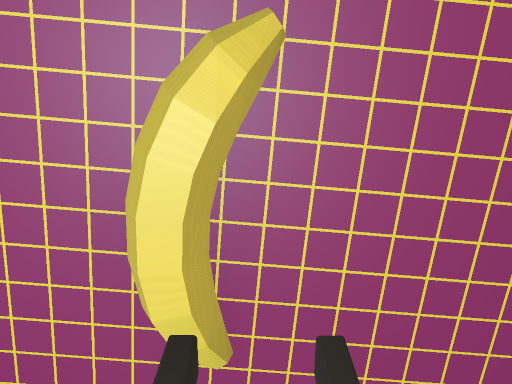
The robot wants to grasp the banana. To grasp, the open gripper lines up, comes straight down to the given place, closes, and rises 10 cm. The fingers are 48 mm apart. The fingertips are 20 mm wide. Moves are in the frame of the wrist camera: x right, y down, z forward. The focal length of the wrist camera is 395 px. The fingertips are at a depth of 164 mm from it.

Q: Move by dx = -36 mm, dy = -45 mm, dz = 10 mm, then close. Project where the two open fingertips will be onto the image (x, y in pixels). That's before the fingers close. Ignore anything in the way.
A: (120, 242) and (229, 242)

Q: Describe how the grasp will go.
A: It's held firmly, and lifts cleanly.

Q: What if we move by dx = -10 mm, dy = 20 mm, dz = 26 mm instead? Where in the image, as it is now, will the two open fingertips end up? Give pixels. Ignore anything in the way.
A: (185, 372) and (285, 372)

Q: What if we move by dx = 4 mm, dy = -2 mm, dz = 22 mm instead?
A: (213, 328) and (315, 329)
